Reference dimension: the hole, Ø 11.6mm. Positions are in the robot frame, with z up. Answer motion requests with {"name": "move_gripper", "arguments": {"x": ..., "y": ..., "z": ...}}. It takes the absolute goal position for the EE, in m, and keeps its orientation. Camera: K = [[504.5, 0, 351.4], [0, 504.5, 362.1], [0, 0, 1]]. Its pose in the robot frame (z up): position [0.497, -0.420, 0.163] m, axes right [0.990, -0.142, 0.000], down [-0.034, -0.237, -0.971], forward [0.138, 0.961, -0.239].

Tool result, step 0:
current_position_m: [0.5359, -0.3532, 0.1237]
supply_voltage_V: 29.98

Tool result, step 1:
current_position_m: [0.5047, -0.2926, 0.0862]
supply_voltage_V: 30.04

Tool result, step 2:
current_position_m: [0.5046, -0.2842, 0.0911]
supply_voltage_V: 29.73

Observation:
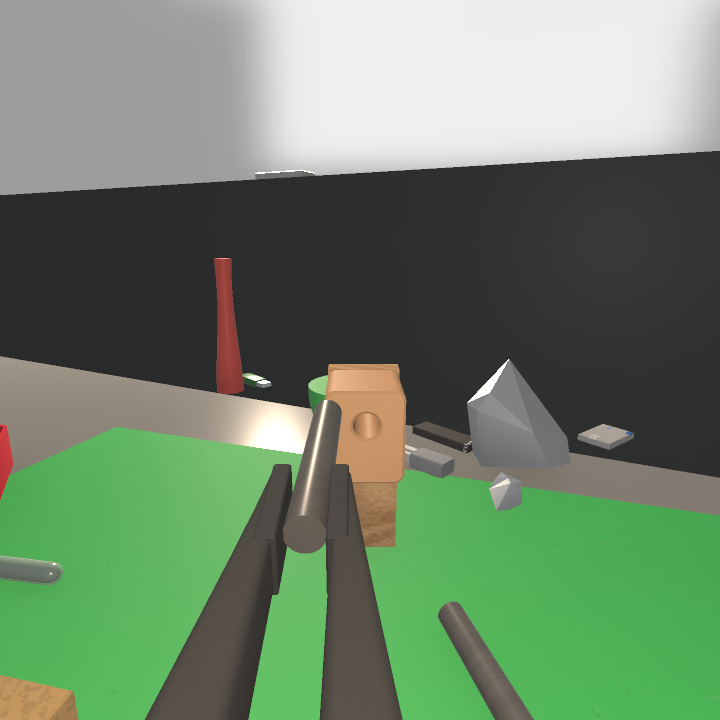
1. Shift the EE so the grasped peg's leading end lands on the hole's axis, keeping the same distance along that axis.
{"name": "move_gripper", "arguments": {"x": 0.5204, "y": -0.2865, "z": 0.0809}}
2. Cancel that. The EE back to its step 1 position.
{"name": "move_gripper", "arguments": {"x": 0.5047, "y": -0.2926, "z": 0.0862}}
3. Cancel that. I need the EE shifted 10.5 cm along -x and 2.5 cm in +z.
{"name": "move_gripper", "arguments": {"x": 0.3996, "y": -0.2842, "z": 0.1161}}
